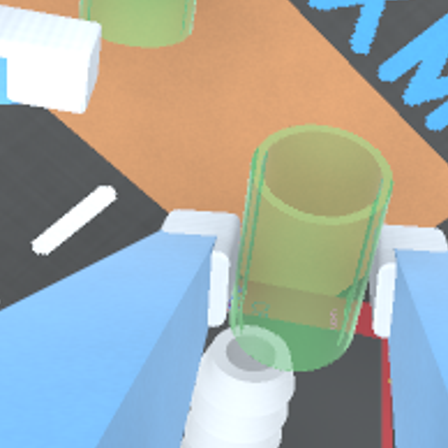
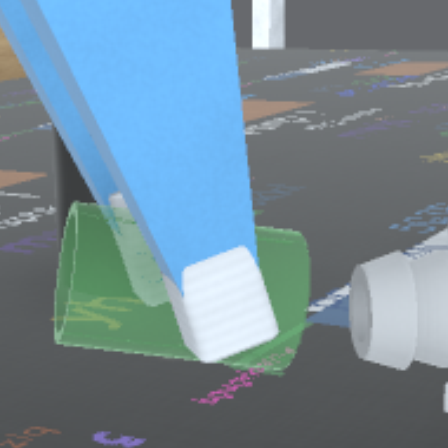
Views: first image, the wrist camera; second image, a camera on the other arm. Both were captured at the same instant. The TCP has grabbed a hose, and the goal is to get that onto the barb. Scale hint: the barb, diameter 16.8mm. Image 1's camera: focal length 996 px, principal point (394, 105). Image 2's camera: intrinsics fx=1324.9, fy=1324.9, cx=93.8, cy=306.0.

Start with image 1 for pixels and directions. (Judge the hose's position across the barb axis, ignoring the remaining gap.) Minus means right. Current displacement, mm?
-5.2 mm

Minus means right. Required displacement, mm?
5.2 mm

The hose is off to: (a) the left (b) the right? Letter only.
b

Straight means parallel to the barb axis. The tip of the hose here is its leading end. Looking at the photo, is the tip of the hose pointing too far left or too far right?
It's pointing too far right.

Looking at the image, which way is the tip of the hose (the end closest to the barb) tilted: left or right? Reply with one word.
right

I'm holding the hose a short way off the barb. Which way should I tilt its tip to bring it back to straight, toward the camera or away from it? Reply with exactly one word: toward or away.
toward
